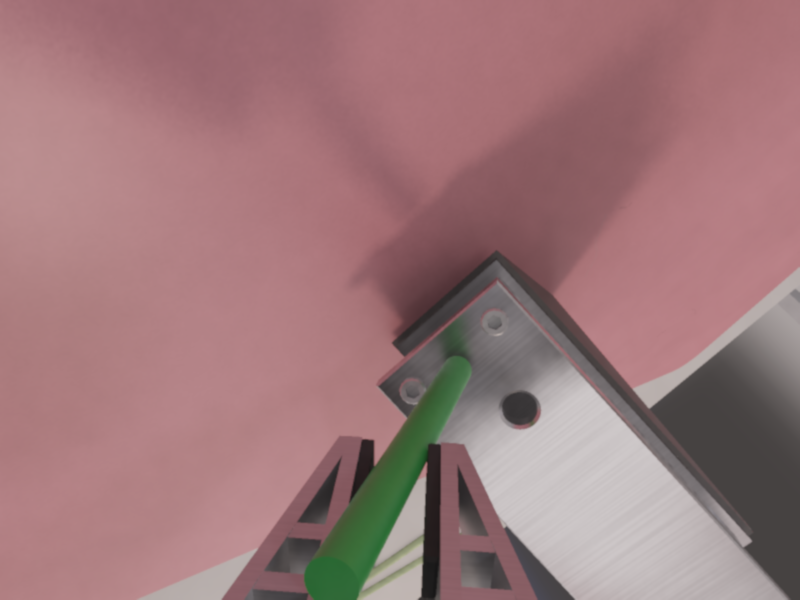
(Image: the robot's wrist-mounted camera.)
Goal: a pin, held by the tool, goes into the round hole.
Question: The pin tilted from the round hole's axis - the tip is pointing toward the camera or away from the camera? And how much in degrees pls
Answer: away, 0.1 degrees

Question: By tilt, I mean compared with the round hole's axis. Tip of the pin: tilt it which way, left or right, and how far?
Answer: 7.0° to the left

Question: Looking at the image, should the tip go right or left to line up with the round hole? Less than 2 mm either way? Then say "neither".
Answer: right

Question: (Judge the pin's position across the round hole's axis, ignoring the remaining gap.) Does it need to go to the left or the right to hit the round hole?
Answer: right

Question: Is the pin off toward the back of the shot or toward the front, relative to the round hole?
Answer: Toward the front

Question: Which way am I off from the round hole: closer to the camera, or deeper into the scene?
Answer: Closer to the camera.
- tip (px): (457, 369)
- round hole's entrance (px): (519, 410)
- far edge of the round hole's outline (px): (519, 426)
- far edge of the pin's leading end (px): (457, 383)
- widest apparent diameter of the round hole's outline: 36 px
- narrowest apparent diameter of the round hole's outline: 33 px
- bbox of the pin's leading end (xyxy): [443, 355, 471, 383]
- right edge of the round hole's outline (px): (537, 410)
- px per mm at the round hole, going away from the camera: 4.9
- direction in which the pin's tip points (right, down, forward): [0.26, -0.19, 0.95]
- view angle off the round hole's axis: 21.4 degrees
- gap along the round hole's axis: 1.4 mm
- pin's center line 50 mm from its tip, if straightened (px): (433, 502)
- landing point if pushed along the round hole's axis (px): (457, 367)
